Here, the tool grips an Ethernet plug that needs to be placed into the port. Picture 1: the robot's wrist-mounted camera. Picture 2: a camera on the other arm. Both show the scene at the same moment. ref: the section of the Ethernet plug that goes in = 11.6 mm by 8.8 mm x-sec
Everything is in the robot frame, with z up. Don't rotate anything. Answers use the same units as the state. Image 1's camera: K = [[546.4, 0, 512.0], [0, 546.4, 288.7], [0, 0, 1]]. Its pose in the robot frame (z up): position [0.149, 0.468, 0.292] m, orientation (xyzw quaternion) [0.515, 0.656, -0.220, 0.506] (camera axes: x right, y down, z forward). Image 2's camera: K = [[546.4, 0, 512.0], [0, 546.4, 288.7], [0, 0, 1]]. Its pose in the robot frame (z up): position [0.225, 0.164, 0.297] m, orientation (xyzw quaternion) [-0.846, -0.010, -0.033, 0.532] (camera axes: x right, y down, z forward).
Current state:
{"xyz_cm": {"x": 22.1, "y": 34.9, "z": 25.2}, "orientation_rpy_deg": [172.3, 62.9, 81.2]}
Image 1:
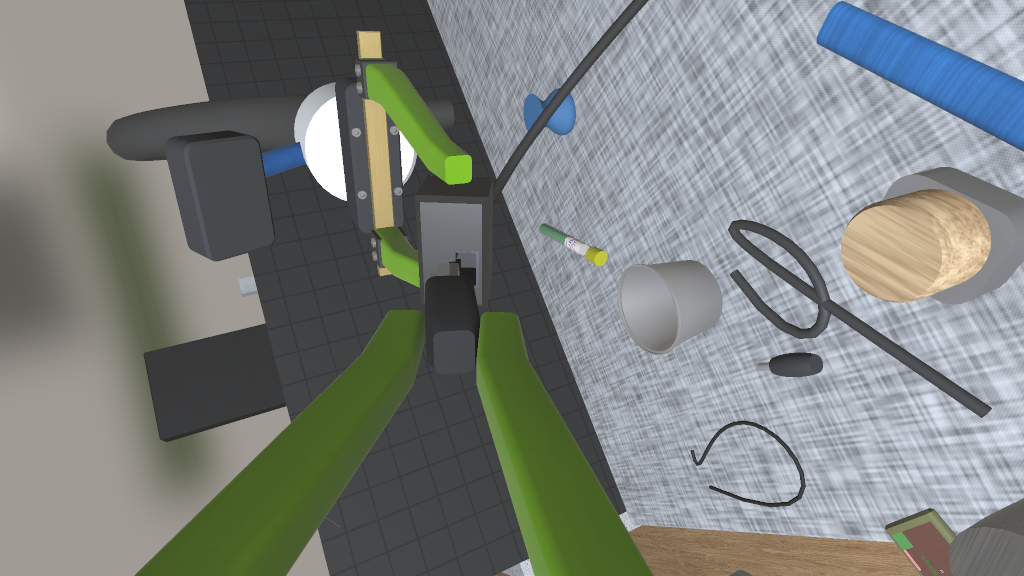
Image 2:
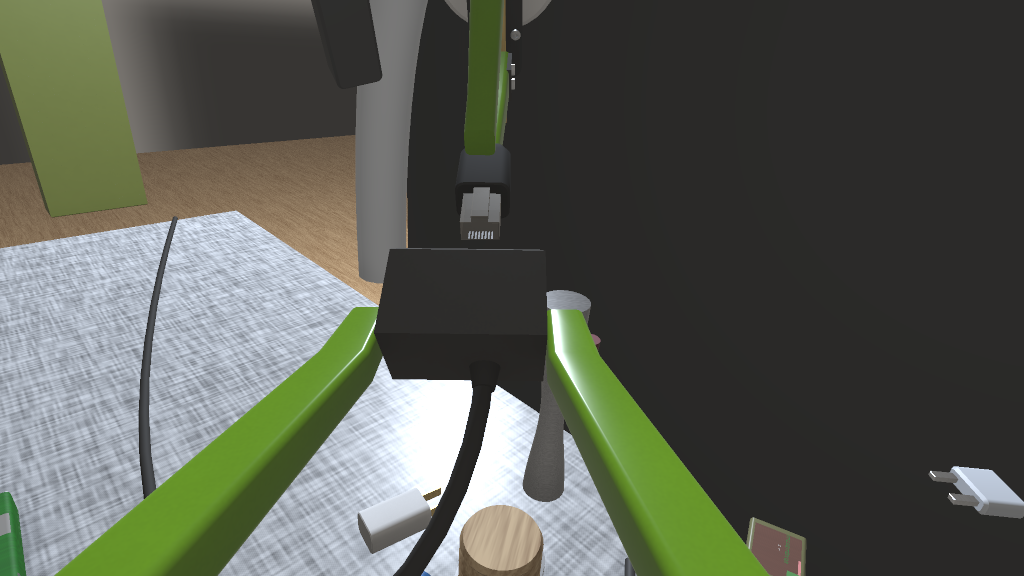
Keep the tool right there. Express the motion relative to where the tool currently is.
{"x": 0.0, "y": 0.0, "z": 0.0}

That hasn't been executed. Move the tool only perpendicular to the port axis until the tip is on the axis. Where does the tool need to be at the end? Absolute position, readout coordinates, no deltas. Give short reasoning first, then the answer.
Now at {"x": 22.1, "y": 34.9, "z": 25.2}
Move by {"x": 0.4, "y": 0.2, "z": -0.3}
x: 22.1 + 0.4 = 22.5
y: 34.9 + 0.2 = 35.1
z: 25.2 - 0.3 = 24.9
So: {"x": 22.5, "y": 35.1, "z": 24.9}
